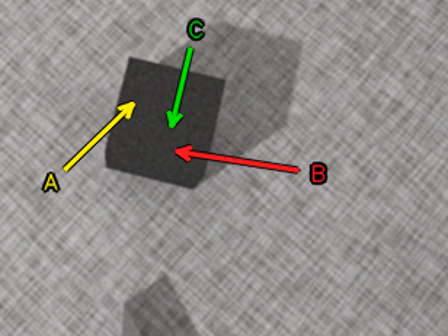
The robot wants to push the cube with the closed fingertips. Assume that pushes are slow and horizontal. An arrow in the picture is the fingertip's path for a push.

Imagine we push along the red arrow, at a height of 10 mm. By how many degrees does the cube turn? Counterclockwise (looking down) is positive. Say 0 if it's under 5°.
-22
